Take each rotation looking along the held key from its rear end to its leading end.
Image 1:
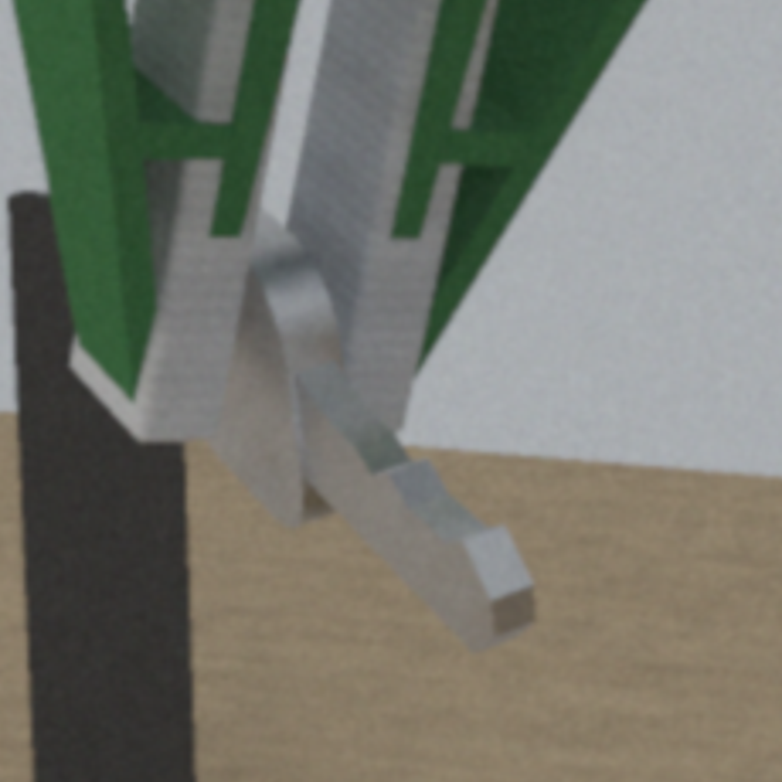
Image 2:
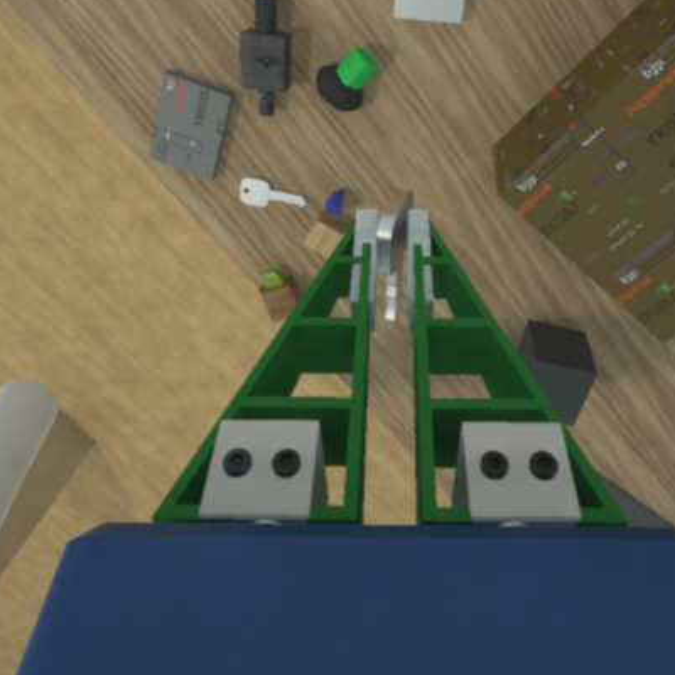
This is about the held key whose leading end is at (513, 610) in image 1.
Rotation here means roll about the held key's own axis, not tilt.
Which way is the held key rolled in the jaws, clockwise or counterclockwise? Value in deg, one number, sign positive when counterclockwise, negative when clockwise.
-18.6
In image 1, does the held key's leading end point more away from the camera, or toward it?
Toward
